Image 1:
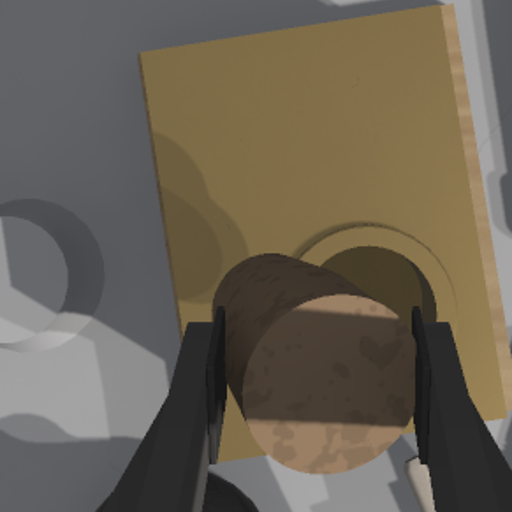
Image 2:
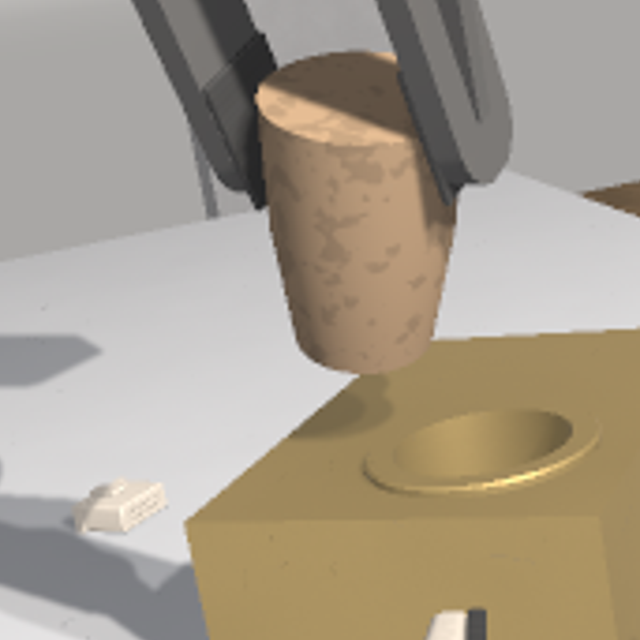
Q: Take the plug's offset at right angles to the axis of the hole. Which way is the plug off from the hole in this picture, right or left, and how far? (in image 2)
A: Left, 13 mm

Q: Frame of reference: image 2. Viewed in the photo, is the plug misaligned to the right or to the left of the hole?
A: Left

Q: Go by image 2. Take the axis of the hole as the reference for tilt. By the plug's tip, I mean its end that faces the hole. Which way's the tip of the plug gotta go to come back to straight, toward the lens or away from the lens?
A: Toward

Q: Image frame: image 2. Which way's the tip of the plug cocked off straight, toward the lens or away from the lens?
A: Away

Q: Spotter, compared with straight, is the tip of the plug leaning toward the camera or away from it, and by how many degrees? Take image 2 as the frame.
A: Away from the camera, 20.9°

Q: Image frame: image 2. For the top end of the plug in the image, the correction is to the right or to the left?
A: left

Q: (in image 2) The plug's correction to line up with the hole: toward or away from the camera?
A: Toward
